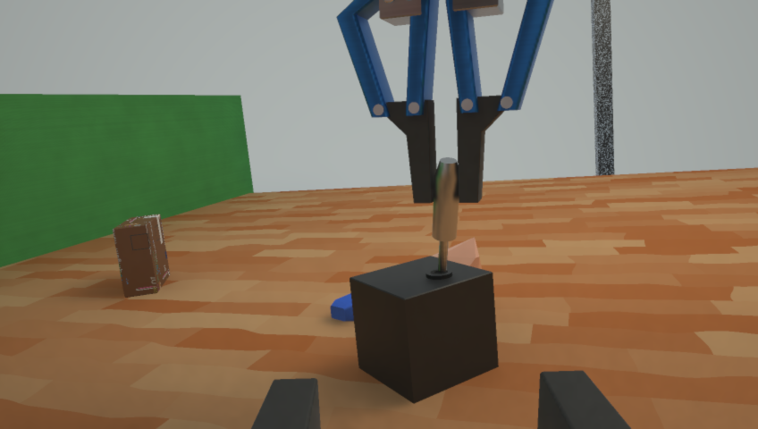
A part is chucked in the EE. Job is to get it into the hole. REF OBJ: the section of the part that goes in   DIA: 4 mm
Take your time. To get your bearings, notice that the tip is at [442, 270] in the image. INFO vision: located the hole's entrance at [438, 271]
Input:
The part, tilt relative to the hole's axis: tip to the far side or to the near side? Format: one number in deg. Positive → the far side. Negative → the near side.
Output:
16.4
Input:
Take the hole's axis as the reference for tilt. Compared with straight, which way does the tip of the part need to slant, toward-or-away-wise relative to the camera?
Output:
Toward the camera
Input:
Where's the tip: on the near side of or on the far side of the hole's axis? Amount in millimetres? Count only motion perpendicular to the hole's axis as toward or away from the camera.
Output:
Near side, 1.1 mm
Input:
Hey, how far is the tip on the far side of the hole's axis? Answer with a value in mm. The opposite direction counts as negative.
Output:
-1.1
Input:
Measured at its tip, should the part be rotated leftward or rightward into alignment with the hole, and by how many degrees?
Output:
Rightward, 6.4°
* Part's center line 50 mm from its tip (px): [448, 167]
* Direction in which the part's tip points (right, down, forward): [0.00, 0.90, 0.45]
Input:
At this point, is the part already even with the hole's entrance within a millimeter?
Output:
Yes
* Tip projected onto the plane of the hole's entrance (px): [442, 272]
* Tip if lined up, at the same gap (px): [438, 270]
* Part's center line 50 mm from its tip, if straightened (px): [433, 160]
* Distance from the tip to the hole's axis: 1.9 mm
